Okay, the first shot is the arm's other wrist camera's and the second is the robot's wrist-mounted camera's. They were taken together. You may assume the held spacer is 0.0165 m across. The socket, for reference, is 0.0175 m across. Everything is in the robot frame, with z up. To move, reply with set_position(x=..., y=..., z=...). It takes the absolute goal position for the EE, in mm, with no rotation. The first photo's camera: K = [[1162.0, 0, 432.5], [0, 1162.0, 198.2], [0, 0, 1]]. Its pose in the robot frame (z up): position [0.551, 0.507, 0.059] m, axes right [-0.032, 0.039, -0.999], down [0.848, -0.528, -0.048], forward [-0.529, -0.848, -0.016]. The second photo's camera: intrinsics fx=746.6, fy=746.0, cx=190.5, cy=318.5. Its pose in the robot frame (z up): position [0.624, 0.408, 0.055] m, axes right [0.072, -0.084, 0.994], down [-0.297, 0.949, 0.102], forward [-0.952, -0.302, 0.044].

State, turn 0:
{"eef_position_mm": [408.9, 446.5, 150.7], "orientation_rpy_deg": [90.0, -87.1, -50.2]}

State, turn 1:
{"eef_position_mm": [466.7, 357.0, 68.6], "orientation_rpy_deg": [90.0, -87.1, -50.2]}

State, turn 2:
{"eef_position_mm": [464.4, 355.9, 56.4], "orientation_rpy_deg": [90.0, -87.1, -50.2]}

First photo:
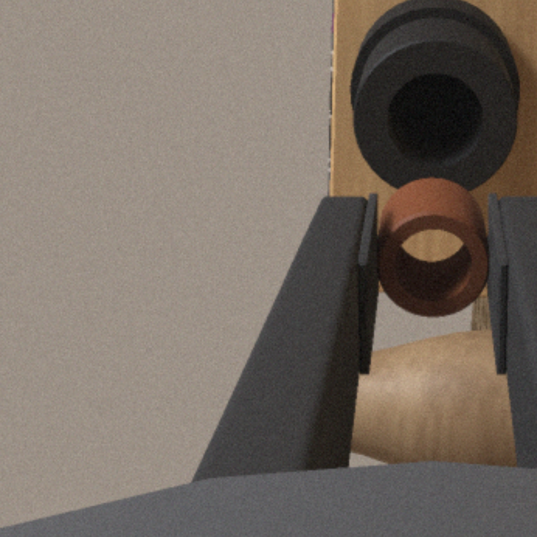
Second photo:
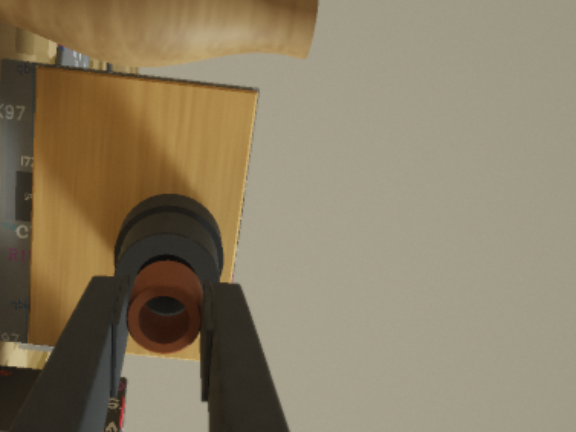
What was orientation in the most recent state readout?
[90.0, -87.1, -50.2]
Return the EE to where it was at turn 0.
set_position(x=408.9, y=446.5, z=150.7)
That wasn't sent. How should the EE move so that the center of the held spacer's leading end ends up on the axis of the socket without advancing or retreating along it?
set_position(x=458.6, y=362.9, z=56.3)
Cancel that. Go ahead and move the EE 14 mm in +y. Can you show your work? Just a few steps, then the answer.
Now at [464.4, 355.9, 56.4]
Move by [0.0, 14.0, 0.0]
x: 464.4 + 0.0 = 464.4
y: 355.9 + 14.0 = 369.9
z: 56.4 + 0.0 = 56.4
Answer: set_position(x=464.4, y=369.9, z=56.4)
